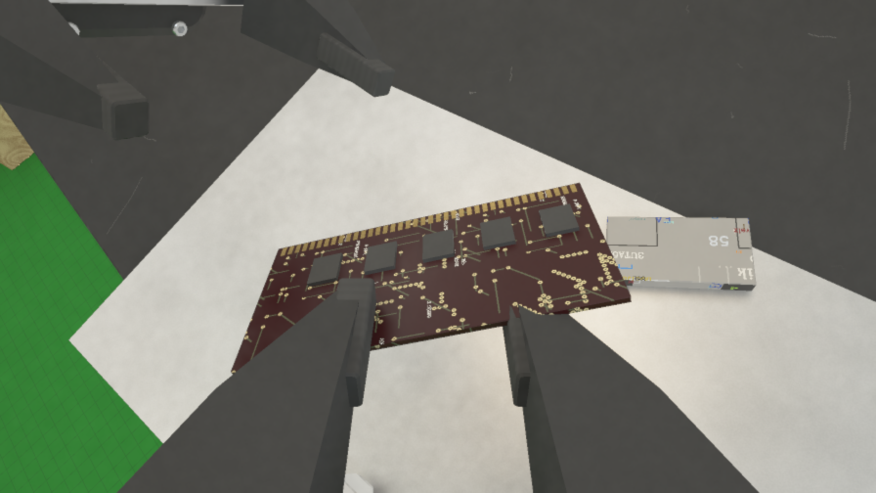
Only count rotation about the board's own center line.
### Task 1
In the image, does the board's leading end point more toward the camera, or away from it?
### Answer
Away

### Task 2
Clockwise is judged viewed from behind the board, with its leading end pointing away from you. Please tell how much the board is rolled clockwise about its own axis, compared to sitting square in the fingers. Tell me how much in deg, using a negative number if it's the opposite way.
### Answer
-14
